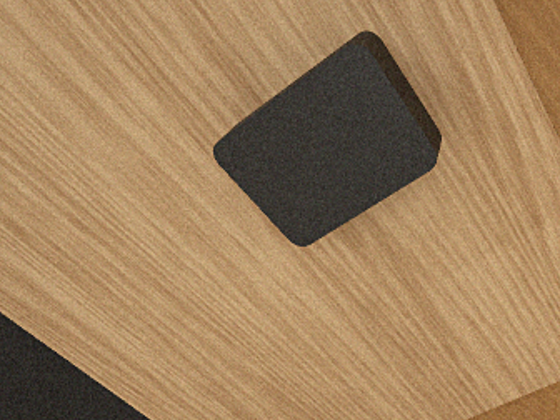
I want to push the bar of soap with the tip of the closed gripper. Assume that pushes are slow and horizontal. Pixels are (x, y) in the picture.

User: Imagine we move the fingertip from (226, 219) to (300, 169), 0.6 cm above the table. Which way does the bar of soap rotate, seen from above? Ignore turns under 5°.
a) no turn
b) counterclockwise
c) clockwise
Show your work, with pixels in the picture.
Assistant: In the picture, it goes mostly right.
The center of mass is at (332, 146). Projected to the push's height, it's at (335, 142).
The push's line passes through the center of mass.
Pushing right, through the center of mass, slides it with almost no turn.
Answer: a
